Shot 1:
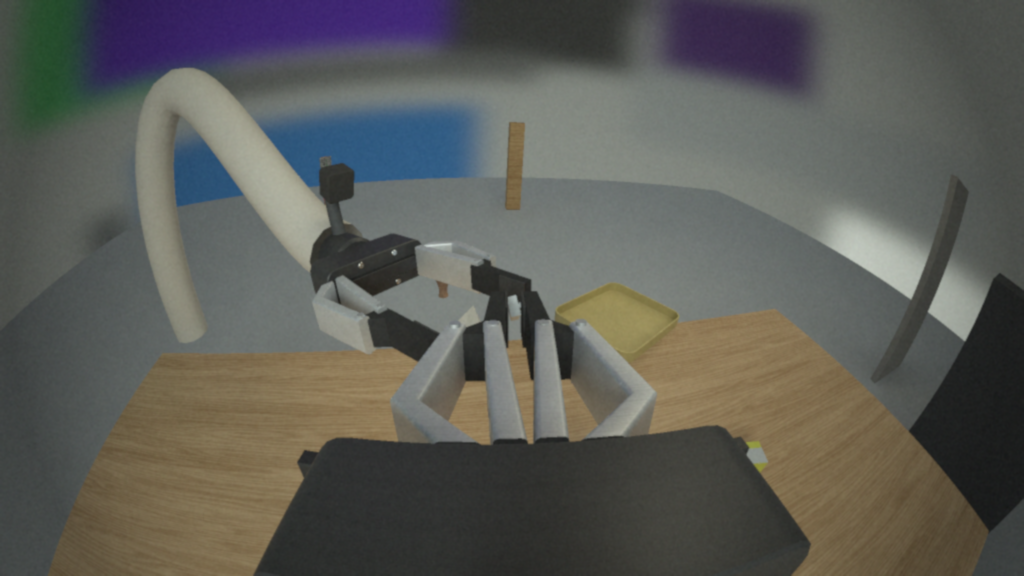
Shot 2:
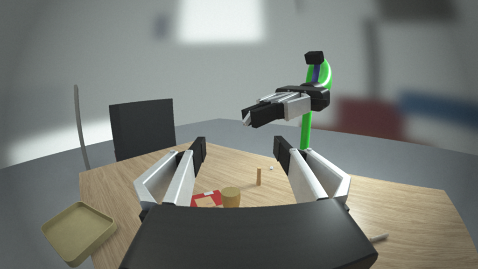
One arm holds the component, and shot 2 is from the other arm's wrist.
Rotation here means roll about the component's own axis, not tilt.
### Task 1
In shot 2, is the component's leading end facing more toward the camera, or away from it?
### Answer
toward
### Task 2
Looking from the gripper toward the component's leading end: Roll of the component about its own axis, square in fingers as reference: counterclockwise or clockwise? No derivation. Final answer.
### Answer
counterclockwise
